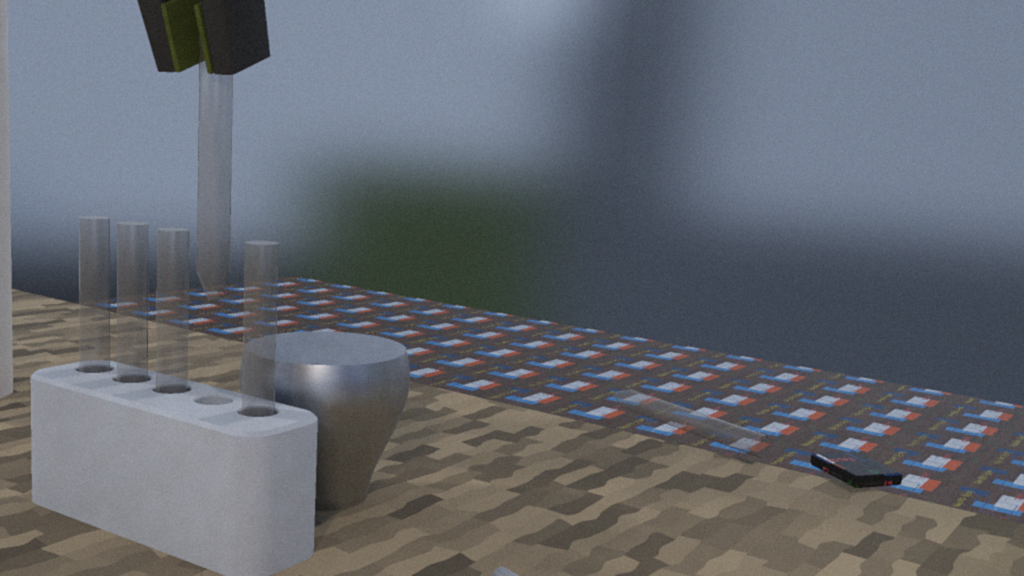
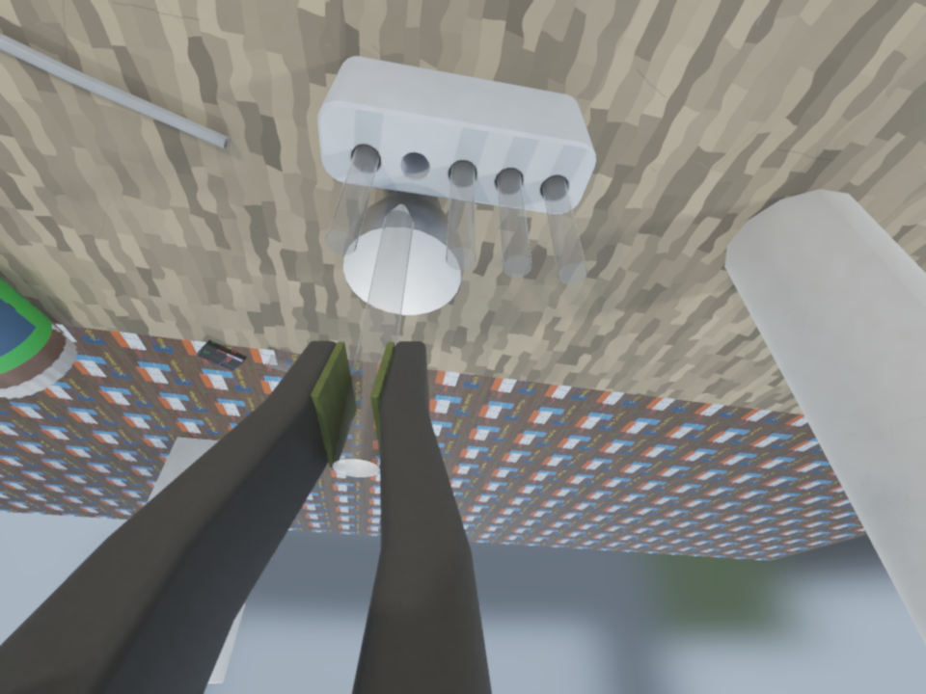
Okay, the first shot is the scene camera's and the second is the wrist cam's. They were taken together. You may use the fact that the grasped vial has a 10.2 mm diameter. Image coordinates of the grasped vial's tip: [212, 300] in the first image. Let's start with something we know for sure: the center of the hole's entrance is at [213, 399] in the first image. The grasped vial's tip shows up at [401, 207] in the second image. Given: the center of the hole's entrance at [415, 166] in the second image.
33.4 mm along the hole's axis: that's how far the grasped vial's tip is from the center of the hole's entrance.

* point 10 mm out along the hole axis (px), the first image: [214, 369]
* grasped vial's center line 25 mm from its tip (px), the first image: [213, 221]
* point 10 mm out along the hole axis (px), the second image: [412, 180]
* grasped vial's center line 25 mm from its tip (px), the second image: [394, 252]
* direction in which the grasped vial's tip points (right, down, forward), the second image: [0.01, -0.79, 0.61]
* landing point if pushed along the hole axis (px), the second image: [410, 159]
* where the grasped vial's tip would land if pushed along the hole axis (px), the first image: [211, 402]

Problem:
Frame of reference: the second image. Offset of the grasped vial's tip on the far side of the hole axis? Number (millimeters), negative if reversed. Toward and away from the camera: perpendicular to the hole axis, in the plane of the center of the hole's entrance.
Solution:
-2.9

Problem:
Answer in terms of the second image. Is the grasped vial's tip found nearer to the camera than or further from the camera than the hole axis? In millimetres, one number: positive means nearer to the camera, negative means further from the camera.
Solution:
2.9

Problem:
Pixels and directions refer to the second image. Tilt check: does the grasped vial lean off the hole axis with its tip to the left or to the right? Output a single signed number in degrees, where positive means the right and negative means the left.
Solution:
0.0

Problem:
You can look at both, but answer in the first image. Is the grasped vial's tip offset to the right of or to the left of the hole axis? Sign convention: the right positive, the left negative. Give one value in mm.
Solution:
-0.8

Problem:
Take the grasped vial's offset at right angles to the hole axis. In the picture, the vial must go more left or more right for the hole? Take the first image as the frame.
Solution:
More right
